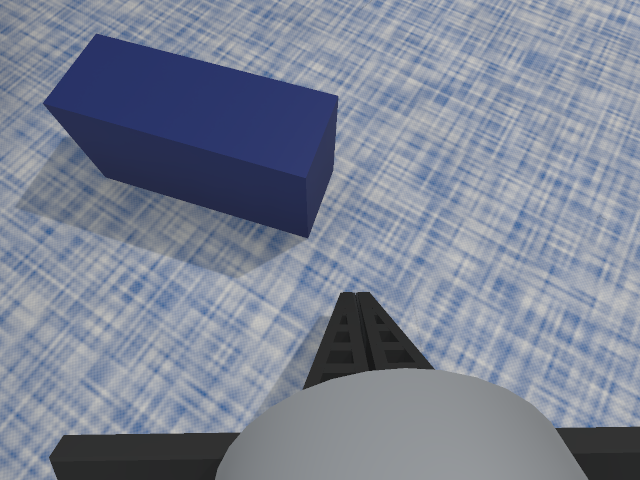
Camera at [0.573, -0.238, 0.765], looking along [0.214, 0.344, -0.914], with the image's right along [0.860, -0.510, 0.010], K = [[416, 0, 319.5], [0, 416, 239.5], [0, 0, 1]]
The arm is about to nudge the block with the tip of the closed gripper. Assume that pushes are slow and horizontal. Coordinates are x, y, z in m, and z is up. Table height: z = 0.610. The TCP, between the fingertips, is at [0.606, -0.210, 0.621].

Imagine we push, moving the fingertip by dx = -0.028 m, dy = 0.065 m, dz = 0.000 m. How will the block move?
It slides along with almost no turn.

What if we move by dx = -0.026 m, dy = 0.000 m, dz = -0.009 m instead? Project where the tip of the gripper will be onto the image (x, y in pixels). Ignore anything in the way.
[292, 340]
